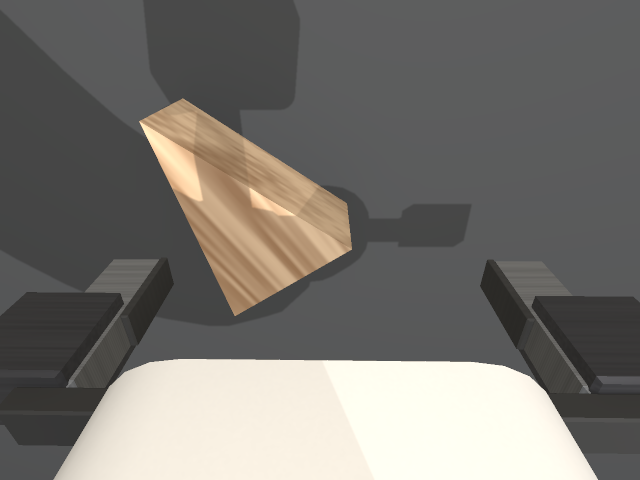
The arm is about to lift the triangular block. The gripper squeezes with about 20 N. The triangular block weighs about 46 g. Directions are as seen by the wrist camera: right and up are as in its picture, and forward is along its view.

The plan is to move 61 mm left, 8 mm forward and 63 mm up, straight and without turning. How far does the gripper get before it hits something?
All the way

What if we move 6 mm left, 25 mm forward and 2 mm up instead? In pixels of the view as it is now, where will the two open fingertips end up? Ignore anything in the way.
[181, 258] and [436, 260]

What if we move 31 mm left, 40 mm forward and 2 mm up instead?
[136, 257] and [368, 258]

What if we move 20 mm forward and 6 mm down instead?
[192, 282] and [459, 284]

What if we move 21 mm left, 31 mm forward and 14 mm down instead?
[149, 298] and [395, 300]

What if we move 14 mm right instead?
[214, 270] and [526, 272]

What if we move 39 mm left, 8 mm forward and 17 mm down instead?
[66, 318] and [355, 320]

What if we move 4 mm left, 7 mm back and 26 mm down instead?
[148, 359] and [480, 362]
